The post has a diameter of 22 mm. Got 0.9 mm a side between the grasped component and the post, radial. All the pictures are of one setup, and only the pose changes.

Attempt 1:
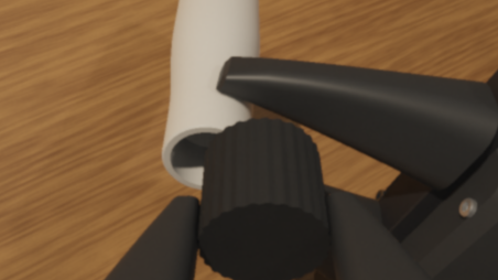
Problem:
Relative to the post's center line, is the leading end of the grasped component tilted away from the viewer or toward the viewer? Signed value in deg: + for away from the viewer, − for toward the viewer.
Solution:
0
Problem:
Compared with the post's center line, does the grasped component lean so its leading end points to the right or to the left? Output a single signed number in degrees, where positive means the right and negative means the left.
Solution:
0
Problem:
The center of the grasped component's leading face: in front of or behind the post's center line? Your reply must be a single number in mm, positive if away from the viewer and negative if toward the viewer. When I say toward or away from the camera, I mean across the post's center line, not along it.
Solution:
-2
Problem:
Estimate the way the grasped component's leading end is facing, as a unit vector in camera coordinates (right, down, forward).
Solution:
[-0.03, -0.69, 0.72]
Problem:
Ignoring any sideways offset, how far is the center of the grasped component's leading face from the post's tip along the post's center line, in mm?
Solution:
2 mm

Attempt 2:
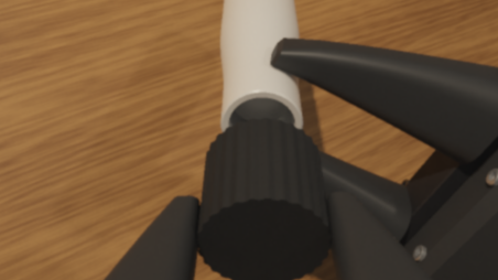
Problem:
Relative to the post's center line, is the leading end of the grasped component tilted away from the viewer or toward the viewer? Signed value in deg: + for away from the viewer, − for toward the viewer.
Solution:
-3
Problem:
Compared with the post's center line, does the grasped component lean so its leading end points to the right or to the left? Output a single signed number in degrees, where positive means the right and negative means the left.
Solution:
0
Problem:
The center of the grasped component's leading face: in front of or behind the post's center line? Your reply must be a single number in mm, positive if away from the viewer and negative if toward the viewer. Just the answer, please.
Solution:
-2
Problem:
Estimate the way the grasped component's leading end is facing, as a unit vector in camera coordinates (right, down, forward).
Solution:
[-0.02, -0.65, 0.76]
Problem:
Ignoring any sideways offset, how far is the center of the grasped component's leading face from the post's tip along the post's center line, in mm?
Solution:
19 mm

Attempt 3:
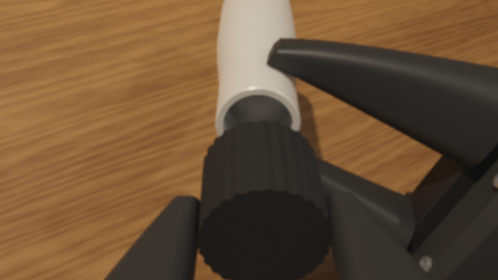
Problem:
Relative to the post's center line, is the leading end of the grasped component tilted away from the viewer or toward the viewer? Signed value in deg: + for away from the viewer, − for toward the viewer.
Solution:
-1
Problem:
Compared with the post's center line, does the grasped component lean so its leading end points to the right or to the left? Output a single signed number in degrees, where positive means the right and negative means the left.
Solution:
-2
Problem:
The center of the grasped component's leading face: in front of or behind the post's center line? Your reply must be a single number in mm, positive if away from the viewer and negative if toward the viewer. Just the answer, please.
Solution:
4
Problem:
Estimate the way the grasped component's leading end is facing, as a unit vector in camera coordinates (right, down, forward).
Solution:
[-0.06, -0.57, 0.82]
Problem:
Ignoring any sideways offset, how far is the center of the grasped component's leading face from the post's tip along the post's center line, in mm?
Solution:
14 mm

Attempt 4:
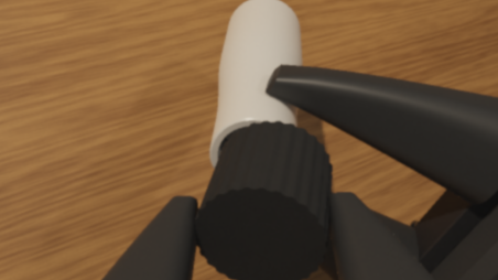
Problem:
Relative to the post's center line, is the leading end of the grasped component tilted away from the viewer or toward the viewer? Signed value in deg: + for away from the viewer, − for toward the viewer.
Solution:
-1
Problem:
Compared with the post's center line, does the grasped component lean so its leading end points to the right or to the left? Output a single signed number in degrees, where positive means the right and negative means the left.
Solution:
7
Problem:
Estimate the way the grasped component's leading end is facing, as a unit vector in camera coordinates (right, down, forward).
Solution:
[0.14, -0.56, 0.82]
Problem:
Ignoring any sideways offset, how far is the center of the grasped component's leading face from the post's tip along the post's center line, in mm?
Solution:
5 mm

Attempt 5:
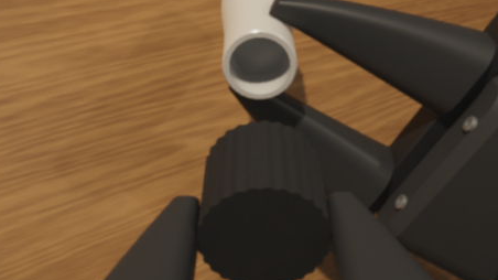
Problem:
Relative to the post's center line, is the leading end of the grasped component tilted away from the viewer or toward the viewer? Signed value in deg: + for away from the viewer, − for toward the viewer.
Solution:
0
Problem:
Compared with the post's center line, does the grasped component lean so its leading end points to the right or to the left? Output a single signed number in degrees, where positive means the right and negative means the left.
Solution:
0
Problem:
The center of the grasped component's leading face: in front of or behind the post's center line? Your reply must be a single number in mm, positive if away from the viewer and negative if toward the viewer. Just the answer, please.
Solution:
9
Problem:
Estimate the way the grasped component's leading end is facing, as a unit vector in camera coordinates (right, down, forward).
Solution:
[-0.03, -0.56, 0.83]
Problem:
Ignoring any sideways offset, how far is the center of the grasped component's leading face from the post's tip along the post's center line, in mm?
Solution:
40 mm

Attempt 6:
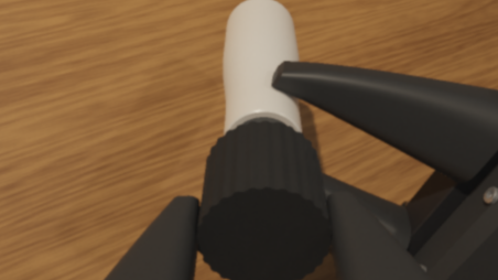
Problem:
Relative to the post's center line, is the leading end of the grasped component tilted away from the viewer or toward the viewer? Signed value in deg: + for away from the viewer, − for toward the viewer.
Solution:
1
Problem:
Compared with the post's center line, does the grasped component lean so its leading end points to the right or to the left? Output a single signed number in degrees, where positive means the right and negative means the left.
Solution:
0
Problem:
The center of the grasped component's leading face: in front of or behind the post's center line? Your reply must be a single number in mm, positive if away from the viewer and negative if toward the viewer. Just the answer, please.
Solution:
-5
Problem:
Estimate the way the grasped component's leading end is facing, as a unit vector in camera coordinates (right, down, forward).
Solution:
[-0.03, -0.56, 0.83]
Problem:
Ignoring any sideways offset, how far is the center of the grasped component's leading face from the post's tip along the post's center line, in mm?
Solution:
19 mm

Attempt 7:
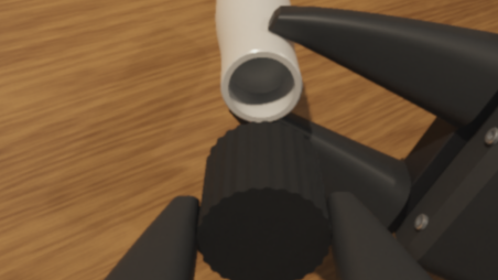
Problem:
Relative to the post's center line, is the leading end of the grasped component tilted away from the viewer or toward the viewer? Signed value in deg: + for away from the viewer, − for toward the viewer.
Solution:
0
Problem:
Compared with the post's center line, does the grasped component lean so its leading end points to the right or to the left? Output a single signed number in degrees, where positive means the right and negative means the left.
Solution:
2
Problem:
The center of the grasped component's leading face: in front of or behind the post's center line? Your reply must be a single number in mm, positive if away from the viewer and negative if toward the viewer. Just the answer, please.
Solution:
9
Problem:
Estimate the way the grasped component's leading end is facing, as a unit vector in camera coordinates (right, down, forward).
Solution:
[-0.03, -0.56, 0.83]
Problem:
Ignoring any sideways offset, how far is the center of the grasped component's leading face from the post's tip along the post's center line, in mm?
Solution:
25 mm

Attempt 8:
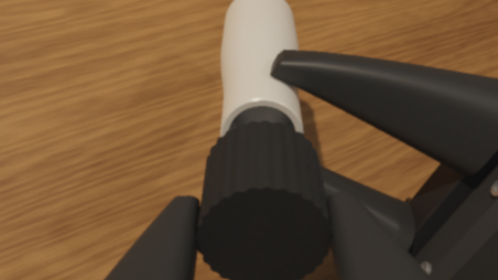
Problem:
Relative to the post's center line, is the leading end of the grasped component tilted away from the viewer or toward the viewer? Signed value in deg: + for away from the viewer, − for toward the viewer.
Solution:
0
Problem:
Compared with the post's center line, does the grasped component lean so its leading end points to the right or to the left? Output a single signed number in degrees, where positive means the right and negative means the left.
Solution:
0
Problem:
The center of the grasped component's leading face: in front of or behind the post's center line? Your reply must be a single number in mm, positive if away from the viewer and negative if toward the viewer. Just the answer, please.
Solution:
0
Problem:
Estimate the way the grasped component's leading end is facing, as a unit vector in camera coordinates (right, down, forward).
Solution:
[-0.03, -0.56, 0.83]
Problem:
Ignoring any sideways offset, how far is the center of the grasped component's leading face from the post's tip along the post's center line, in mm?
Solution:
16 mm
